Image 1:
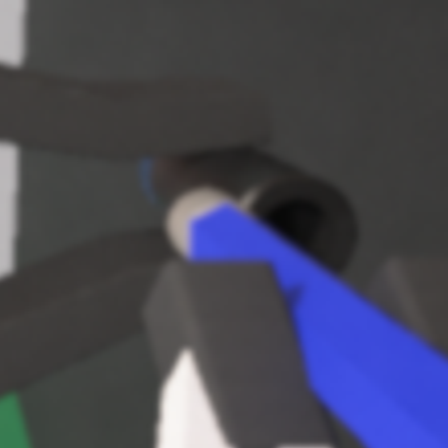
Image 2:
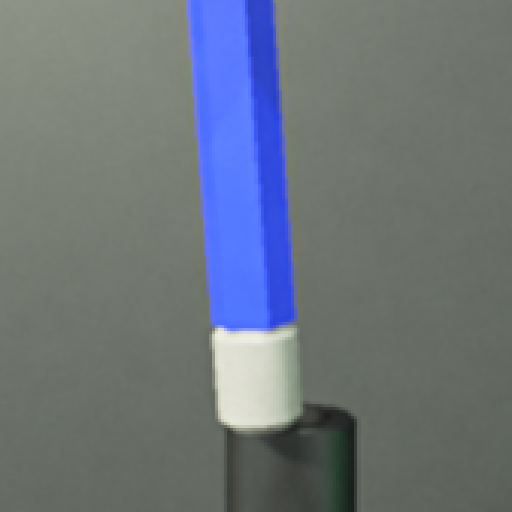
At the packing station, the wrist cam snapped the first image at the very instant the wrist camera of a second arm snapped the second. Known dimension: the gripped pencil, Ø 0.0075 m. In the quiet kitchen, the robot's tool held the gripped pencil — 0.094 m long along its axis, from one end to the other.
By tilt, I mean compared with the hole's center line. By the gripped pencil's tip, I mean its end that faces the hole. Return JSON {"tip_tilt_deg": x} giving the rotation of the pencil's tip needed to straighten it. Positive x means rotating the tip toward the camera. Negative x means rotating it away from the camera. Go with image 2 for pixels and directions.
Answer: {"tip_tilt_deg": 6}
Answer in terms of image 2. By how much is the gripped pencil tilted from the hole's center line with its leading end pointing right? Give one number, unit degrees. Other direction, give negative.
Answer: 4
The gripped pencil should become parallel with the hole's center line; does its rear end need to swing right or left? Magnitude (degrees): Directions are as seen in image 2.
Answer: Right, 4°
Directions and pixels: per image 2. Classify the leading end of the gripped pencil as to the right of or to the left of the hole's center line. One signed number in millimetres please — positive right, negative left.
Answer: -2.8
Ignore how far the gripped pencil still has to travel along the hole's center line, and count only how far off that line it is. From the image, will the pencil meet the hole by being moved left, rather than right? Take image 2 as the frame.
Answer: No
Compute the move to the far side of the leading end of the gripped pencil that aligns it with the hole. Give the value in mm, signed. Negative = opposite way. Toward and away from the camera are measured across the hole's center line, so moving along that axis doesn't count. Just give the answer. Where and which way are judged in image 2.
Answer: 9.5
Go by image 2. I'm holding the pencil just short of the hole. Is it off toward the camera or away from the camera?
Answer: It's off toward the camera.
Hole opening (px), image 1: (296, 234)
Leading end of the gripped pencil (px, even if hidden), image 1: (205, 224)
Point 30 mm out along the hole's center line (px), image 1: (433, 319)
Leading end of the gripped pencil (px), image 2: (261, 423)
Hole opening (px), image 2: (291, 414)
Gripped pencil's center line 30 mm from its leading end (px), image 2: (237, 94)
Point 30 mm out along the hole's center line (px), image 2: (292, 112)
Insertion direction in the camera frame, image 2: [0.00, 1.00, -0.02]
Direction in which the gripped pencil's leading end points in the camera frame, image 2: [0.07, 0.99, 0.09]
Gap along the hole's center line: 1.3 mm
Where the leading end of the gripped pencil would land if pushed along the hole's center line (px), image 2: (261, 437)
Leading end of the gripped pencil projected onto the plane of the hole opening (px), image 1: (201, 221)
